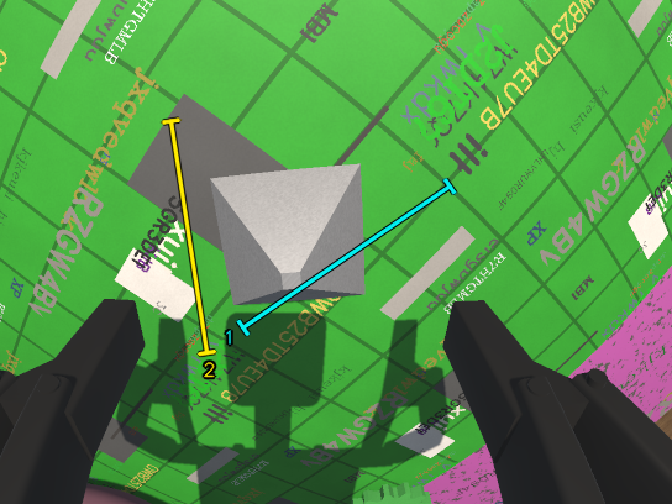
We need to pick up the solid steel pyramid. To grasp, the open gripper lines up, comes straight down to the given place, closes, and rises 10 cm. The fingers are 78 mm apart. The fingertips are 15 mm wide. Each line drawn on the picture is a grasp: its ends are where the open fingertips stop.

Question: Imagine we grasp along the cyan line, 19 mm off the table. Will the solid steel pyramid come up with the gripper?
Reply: No
